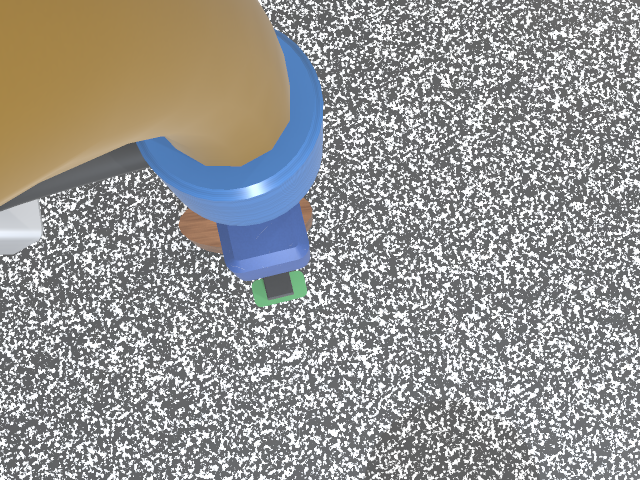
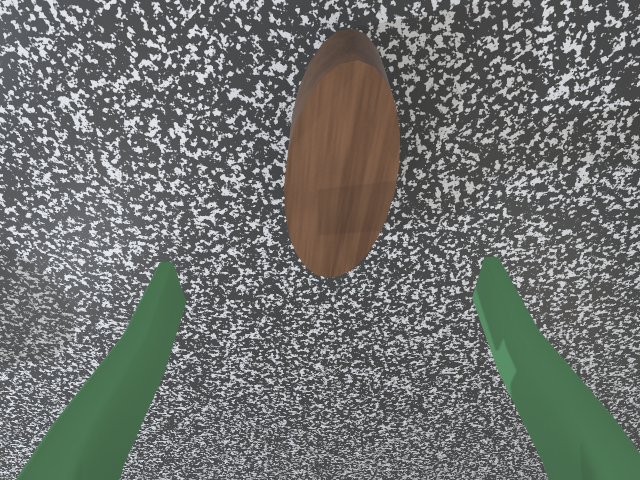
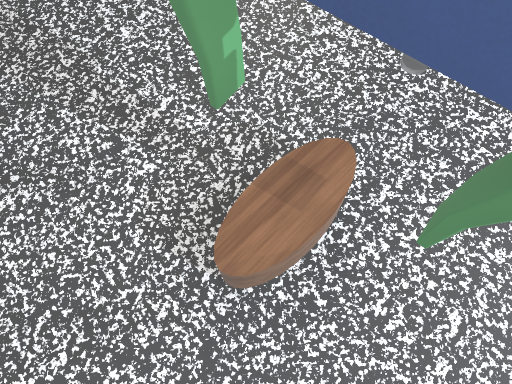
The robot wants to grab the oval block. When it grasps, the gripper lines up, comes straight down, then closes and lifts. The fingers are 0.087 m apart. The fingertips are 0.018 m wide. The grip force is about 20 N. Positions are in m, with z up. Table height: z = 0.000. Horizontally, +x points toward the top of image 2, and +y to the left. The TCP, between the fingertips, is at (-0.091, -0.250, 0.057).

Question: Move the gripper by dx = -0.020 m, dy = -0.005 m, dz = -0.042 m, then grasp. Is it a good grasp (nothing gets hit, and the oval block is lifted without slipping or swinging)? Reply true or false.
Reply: true

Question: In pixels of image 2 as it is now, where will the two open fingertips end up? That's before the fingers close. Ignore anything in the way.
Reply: (229, 241) and (450, 237)
